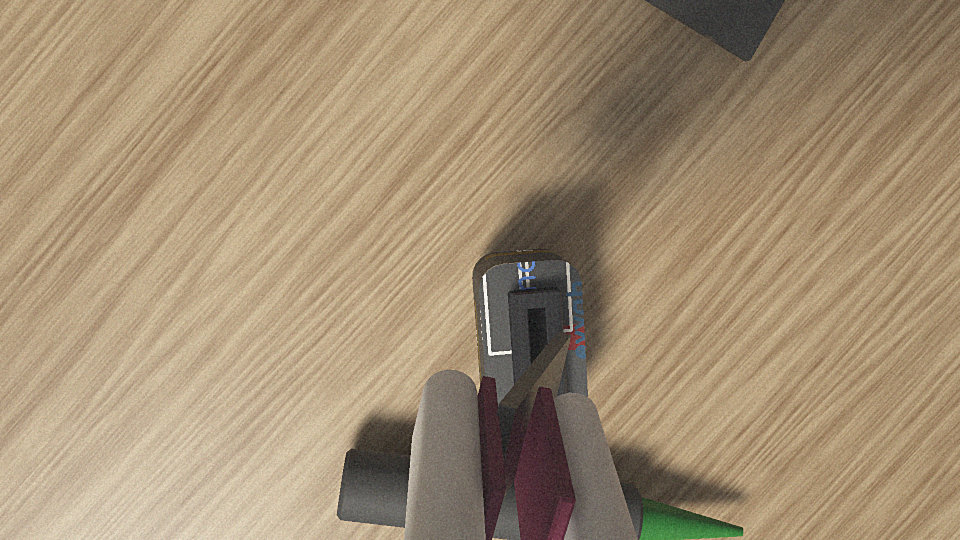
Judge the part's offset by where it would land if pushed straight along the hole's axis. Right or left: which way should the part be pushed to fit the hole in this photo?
It should be pushed to the left.
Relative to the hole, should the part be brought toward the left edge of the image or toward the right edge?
It should be brought toward the left edge.
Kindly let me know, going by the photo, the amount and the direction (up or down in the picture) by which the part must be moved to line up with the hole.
Up, 1.9 mm
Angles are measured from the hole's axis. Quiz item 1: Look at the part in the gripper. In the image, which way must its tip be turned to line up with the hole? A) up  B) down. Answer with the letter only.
B
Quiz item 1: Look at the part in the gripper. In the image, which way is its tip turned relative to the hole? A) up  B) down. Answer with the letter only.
A
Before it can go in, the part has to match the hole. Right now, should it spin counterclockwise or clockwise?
counterclockwise
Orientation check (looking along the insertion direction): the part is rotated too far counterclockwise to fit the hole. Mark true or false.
False
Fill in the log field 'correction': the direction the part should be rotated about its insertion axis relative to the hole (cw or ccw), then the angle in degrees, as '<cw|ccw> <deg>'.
ccw 16
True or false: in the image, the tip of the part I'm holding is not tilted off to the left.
True
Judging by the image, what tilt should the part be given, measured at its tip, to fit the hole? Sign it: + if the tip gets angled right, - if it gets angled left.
-20°
